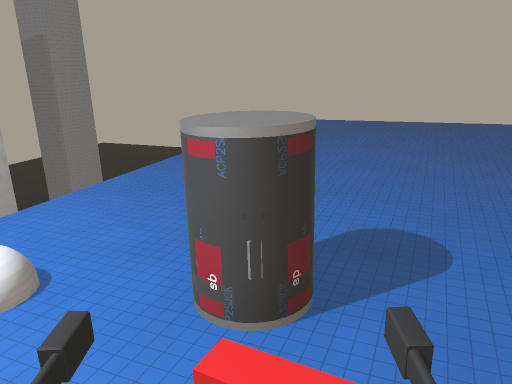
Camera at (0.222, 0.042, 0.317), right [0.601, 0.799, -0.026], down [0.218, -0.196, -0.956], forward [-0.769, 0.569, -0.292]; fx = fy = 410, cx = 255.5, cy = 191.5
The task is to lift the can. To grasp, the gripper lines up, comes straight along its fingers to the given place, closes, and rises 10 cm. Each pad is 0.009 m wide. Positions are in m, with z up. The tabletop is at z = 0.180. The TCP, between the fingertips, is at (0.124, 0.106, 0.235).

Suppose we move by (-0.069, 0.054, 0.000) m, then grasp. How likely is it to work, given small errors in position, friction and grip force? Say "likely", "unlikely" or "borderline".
unlikely

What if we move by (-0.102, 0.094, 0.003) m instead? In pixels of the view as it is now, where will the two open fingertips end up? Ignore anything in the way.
(193, 194) and (342, 191)
